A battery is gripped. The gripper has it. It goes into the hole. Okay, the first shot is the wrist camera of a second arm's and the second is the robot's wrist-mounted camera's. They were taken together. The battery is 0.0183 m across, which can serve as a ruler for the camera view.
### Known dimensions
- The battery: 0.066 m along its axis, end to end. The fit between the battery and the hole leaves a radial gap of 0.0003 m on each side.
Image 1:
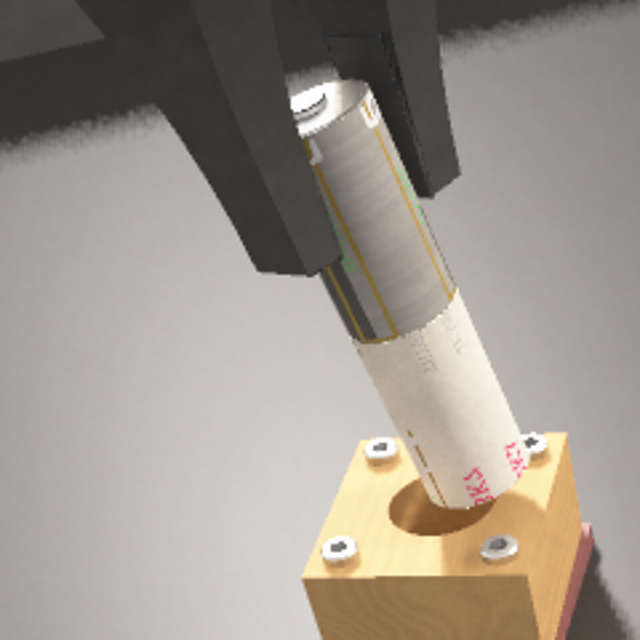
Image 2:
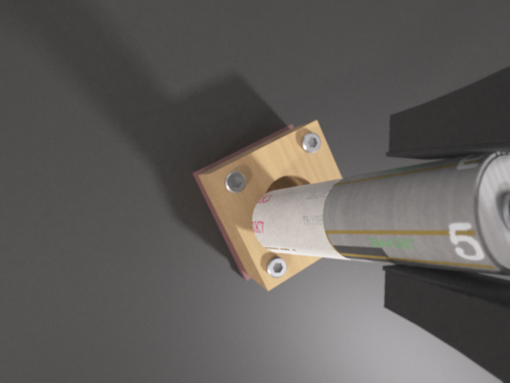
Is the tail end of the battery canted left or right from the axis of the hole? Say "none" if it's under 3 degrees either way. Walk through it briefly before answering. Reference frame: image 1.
Tip at (479, 475)
50 mm back along its center line: (353, 206)
If it were straight, that would be at (417, 192)
The difference has a component of 65.8 px left
At about 6.79 px/mm, that's 65.8 / 6.79 = 9.7 mm
Its tail end leans asin(9.7 / 50) = 11° that way, so its tip points right
Answer: left

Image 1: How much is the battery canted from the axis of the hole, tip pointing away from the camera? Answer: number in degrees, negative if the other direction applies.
-2

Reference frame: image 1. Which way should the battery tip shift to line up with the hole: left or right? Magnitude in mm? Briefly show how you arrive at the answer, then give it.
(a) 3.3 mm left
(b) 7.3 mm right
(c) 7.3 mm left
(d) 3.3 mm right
Tip at (479, 475), hole at (442, 502)
Gap along the axis ≈ 4.5 mm
Pushed straight in, it lands at (484, 497)
Its miss has a component of 42.3 px right
Scale that way ≈ 5.83 px/mm
Offset = 42.3 / 5.83 = 7.3 mm
Answer: c
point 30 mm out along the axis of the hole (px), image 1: (404, 347)
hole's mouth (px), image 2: (291, 205)
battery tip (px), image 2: (279, 221)
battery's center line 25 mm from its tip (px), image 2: (333, 218)
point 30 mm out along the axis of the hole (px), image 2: (342, 212)
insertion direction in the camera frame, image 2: [-0.31, -0.02, 0.95]
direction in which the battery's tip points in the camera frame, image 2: [-0.46, 0.09, 0.88]
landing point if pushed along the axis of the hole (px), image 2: (273, 219)
